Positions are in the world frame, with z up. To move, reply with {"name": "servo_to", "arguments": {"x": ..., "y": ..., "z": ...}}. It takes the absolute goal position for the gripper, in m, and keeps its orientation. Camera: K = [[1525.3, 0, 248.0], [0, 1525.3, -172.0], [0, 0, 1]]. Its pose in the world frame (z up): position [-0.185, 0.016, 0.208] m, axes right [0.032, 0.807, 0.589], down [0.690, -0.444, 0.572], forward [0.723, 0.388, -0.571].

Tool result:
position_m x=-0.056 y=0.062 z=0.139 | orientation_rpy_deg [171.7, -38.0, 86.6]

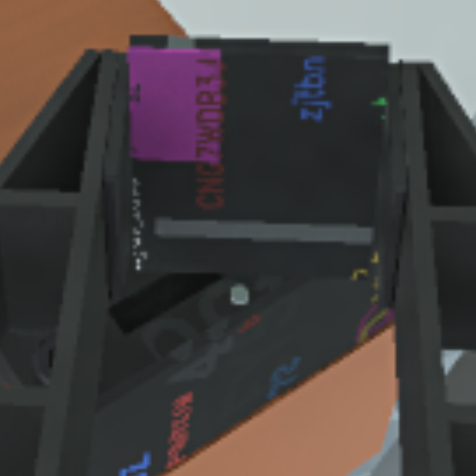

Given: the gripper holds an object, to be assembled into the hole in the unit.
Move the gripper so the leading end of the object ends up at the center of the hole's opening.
{"name": "servo_to", "arguments": {"x": -0.049, "y": 0.061, "z": 0.133}}

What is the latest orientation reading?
[171.7, -38.0, 86.6]
